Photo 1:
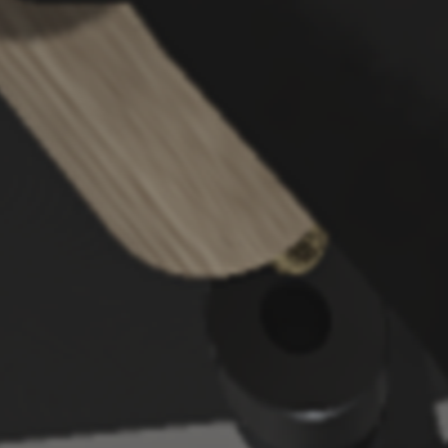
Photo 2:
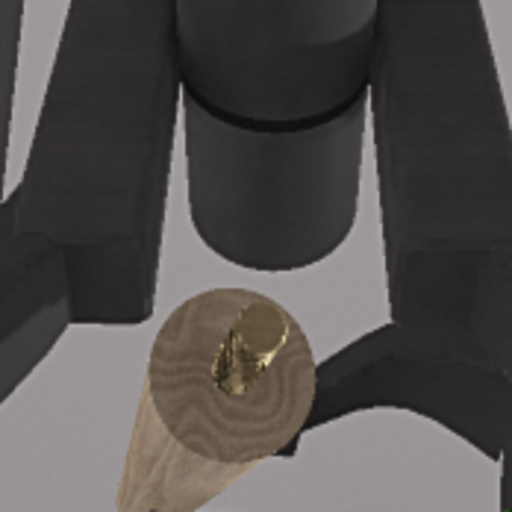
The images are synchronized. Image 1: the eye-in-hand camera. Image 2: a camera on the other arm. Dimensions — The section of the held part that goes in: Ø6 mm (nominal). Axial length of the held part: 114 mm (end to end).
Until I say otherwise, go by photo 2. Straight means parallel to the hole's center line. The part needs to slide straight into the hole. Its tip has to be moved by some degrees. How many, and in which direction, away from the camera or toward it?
16 degrees, away from the camera.
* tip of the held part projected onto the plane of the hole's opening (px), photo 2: (262, 208)
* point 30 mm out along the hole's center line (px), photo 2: (270, 365)
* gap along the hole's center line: 21.1 mm
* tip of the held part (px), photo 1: (292, 239)
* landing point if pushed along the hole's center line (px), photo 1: (299, 302)
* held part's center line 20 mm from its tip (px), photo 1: (203, 126)

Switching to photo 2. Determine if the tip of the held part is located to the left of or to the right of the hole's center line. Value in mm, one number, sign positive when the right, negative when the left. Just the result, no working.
-1.1

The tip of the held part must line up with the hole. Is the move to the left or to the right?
right
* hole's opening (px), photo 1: (295, 316)

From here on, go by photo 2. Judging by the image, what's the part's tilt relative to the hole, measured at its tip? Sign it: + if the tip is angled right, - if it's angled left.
11°

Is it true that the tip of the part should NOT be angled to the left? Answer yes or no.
no
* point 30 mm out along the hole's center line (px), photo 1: (284, 222)
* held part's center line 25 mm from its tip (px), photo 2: (224, 384)

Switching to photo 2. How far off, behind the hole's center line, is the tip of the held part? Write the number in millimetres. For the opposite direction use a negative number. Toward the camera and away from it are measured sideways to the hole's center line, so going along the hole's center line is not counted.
-0.6

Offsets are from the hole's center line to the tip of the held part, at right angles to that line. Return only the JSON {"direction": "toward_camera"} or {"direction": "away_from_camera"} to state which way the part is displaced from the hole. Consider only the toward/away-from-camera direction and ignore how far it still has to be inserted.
{"direction": "toward_camera"}
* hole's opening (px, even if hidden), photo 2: (273, 203)
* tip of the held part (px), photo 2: (261, 327)

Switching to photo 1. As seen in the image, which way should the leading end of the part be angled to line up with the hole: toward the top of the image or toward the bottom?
top
